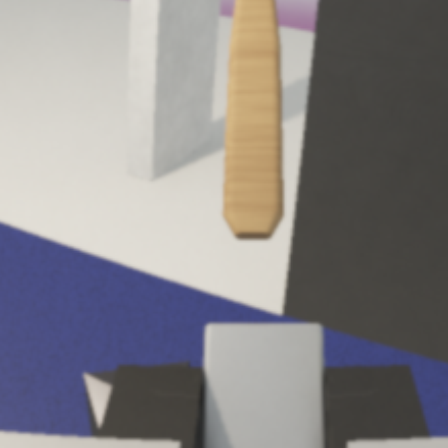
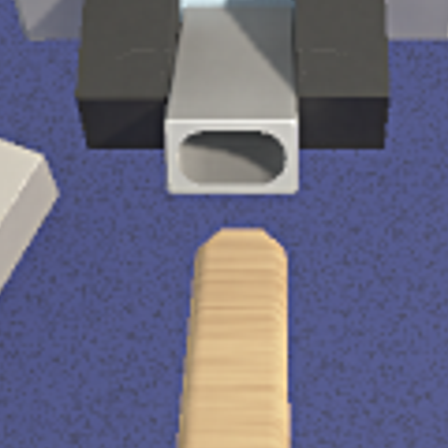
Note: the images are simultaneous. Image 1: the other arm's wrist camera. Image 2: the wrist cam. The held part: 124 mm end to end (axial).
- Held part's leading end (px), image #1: (253, 236)
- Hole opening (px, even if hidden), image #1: (263, 337)
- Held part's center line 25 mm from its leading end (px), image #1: (254, 114)
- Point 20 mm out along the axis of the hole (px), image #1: (263, 221)
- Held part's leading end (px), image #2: (241, 238)
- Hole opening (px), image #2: (231, 158)
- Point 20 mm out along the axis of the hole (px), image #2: (225, 246)
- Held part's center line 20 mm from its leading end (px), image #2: (237, 347)
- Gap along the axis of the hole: 17.5 mm
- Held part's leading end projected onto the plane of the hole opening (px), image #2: (245, 161)
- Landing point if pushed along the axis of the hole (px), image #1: (252, 339)
